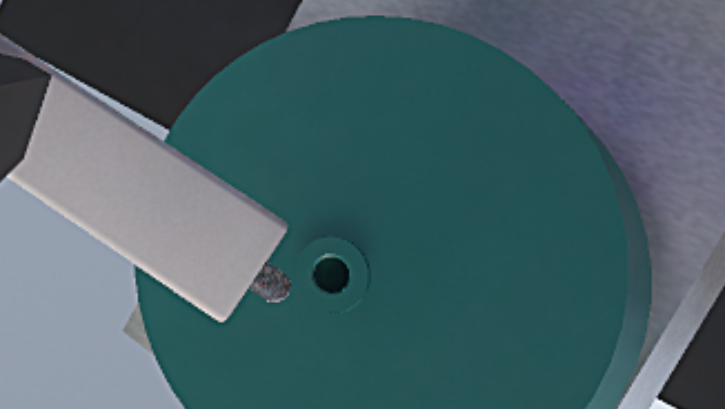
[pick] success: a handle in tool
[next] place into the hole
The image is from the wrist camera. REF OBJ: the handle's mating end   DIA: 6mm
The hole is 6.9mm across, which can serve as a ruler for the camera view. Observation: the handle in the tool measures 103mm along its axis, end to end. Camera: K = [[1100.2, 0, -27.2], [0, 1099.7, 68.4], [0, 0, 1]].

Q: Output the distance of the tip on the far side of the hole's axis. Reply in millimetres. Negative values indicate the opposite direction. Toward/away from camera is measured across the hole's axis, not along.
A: +4.7
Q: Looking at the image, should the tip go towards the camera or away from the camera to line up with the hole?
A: Towards
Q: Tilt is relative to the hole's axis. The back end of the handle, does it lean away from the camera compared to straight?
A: Yes
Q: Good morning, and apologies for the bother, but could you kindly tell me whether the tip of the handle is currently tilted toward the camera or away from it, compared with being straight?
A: Toward
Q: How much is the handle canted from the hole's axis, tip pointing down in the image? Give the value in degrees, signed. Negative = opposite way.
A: +15
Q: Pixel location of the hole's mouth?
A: (330, 274)
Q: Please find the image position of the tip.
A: (277, 288)
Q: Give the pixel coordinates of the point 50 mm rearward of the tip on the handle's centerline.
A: (102, 170)
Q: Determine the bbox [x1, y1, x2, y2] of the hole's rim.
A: [313, 256, 348, 292]
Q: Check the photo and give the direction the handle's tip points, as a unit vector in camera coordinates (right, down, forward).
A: [0.71, 0.48, 0.51]
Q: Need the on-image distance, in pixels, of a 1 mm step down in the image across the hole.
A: 5.3
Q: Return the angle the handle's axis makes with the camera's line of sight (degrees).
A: 40 degrees
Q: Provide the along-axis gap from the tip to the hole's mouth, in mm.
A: 12.2 mm
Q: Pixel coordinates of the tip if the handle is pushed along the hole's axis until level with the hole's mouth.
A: (303, 293)
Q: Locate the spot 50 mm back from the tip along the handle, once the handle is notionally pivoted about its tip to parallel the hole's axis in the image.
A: (144, 261)
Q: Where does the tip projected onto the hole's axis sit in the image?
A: (306, 268)
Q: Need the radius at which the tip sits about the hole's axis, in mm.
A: 6.6 mm
